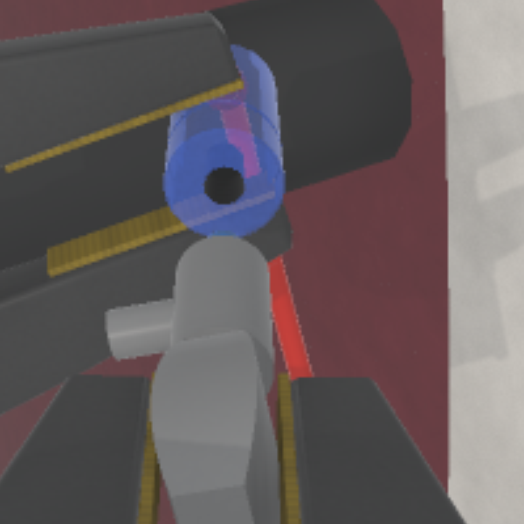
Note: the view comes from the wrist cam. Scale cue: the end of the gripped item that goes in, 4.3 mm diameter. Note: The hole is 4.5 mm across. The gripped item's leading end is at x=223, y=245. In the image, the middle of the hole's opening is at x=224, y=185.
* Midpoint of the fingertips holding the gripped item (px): x=220, y=404
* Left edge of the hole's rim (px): x=203, y=185
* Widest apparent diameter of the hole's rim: 41 px
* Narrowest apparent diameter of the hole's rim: 37 px
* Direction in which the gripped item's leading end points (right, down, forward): [0.01, -0.40, 0.92]
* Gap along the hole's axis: 8 mm
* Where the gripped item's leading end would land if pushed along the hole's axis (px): x=223, y=213
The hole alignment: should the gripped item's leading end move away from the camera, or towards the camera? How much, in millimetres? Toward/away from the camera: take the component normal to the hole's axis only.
Towards, 3 mm
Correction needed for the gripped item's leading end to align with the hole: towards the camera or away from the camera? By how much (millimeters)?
Towards, 3 mm
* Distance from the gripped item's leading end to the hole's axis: 3 mm
